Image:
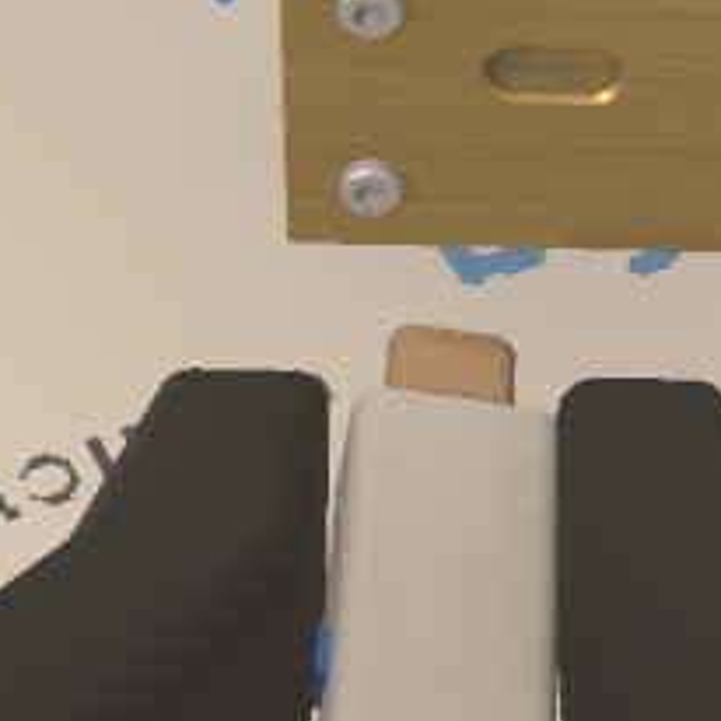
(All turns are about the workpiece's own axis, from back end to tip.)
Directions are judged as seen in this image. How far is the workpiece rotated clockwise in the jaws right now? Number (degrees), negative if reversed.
8.6

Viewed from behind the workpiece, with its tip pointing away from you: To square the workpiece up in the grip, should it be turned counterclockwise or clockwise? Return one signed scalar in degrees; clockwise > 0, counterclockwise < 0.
-8.6
